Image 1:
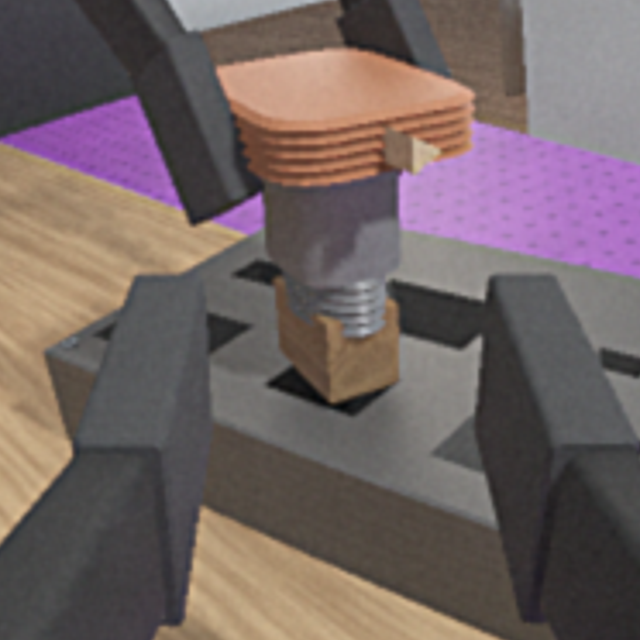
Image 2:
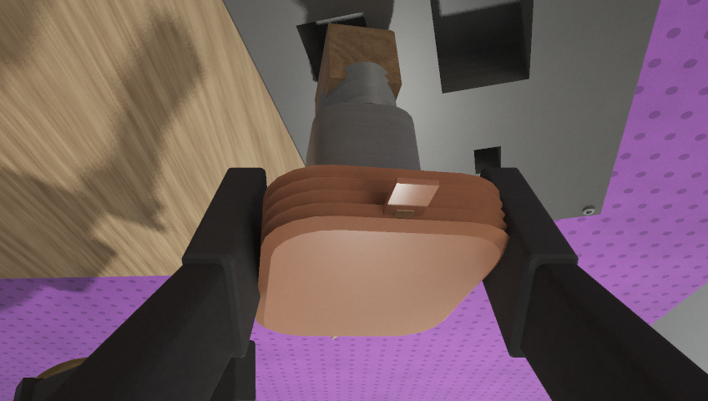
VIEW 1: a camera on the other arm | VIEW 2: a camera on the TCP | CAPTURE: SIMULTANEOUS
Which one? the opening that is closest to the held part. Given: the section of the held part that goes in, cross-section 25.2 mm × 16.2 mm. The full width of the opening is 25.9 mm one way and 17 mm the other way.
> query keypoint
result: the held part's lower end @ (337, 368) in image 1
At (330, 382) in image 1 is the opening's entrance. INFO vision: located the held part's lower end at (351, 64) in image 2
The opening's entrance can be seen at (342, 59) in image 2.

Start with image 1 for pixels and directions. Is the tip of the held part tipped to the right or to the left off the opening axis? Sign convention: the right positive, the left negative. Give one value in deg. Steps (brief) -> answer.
Tip at (337, 368)
50 mm back along its center line: (326, 148)
If it were straight, that would be at (309, 150)
The difference has a component of 17.4 px to the right
At about 5.08 px/mm, that's 17.4 / 5.08 = 3.4 mm
Its rear end leans asin(3.4 / 50) = 4° that way, so its tip points to the left
=> -4
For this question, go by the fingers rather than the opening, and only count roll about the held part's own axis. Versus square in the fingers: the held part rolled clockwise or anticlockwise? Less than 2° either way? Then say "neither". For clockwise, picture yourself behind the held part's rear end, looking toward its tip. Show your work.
Across its tip, its midline runs from (305, 377) to (368, 359)
Square in the fingers, that would run from (309, 380) to (364, 356)
So it's rolled about 11° clockwise
=> Clockwise
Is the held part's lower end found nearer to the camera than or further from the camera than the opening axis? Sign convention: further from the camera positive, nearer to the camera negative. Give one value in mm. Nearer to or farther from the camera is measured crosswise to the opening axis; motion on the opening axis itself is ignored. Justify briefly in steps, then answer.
Image 1: tip at (337, 368), opening at (330, 382)
Image 2: tip at (351, 64), opening at (342, 59)
Let g be the gap along the axis, d the offset away from image 1's camera, and s the offset to the right in image 1
s ≈ 1.8 mm
In image 1 it looks 2.9 mm out along the axis: 0.86 g + 0.52 d = 2.9
In image 2 it looks 1.0 mm out along the axis: 0.64 g - 0.64 d + 0.41 s = 1.0
Solving: g = 2.3 mm, d = 1.8 mm
=> 1.8
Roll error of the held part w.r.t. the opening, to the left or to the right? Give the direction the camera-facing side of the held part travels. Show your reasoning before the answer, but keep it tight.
Across its tip, its midline runs from (305, 377) to (368, 359)
Matched to the opening, that would run from (315, 383) to (358, 354)
So it's rolled about 24° to the left
=> Left
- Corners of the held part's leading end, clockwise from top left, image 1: (282, 354), (342, 337), (395, 382), (331, 403)
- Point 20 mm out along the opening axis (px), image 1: (320, 300)
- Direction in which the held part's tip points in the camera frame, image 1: [0.05, 0.88, 0.47]
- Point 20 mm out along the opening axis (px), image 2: (341, 115)
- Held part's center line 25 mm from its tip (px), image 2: (357, 138)
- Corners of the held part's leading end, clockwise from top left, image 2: (329, 23), (391, 30), (370, 98), (316, 93)
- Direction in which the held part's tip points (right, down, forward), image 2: [-0.06, -0.84, 0.54]
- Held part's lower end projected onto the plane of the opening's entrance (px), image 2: (351, 58)
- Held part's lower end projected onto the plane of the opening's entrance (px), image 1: (338, 377)
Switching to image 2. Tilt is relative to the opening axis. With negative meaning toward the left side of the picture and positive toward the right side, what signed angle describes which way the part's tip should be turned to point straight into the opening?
+3°
